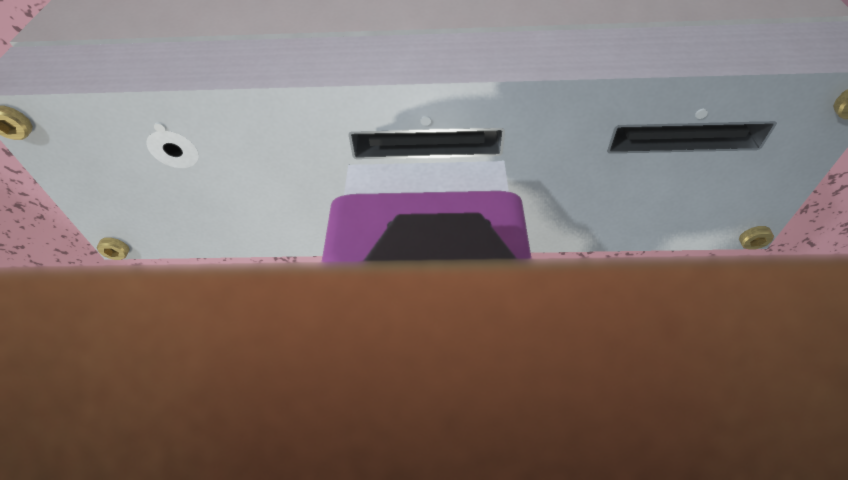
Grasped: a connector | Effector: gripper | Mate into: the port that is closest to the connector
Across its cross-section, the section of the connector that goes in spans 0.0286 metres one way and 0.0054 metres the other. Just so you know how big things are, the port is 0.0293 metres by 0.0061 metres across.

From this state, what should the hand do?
It's lined up and straight, so slide it straight in.
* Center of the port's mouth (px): (426, 144)
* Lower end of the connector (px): (426, 172)
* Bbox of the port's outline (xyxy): [350, 129, 502, 157]
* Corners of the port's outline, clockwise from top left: (350, 133), (502, 129), (499, 153), (355, 157)
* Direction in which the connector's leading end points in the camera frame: [0.00, -0.77, 0.64]
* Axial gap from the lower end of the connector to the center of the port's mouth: 8.3 mm
